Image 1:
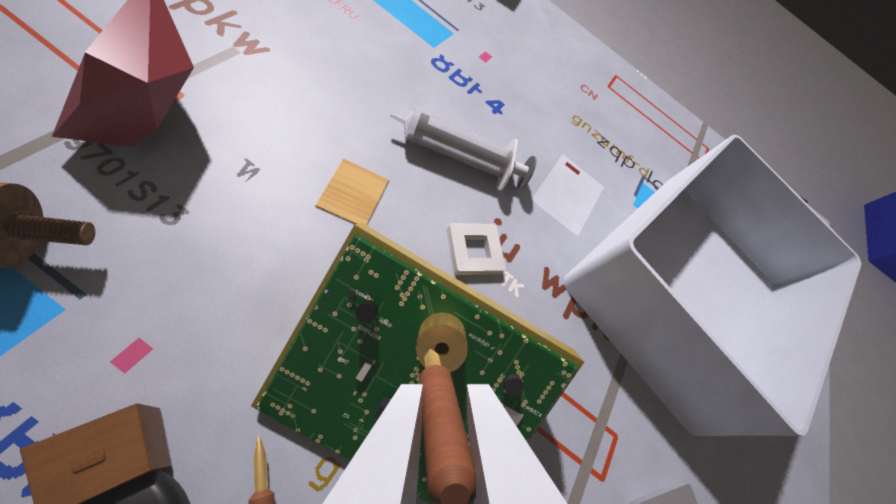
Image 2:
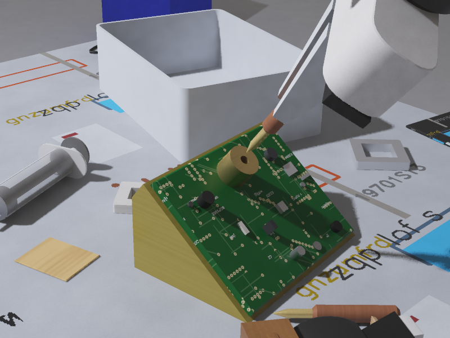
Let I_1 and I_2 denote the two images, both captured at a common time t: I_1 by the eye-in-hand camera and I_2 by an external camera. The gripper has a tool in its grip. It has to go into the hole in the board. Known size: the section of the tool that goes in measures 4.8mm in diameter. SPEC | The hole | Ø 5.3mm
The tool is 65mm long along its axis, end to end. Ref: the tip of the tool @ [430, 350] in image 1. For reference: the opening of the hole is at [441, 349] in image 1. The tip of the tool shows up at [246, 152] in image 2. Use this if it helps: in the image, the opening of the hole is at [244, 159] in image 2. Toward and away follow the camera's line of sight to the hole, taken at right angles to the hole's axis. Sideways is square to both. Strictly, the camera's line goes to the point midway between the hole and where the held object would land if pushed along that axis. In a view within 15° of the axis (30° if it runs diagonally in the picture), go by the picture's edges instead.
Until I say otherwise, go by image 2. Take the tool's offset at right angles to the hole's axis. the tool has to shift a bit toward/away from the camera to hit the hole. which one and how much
away, 5 mm

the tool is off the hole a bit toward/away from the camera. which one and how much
toward, 5 mm

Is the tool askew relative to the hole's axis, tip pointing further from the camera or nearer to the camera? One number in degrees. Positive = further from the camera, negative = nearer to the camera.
-5.5

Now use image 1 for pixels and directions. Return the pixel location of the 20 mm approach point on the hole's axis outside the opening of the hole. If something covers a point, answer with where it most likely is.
[441, 374]

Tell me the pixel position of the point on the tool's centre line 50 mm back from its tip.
[445, 442]

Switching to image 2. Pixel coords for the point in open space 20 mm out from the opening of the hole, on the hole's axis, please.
[264, 140]

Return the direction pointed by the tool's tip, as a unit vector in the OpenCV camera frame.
[-0.52, 0.59, 0.62]

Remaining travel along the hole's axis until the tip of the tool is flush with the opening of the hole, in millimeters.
9 mm

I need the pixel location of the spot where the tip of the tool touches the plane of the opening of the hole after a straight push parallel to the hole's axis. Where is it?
[238, 161]

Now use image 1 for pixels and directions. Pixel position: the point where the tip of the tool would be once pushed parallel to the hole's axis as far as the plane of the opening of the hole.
[431, 340]

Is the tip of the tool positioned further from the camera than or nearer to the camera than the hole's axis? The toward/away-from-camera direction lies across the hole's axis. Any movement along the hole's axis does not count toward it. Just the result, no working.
nearer

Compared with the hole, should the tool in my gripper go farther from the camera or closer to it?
It should go farther from the camera.
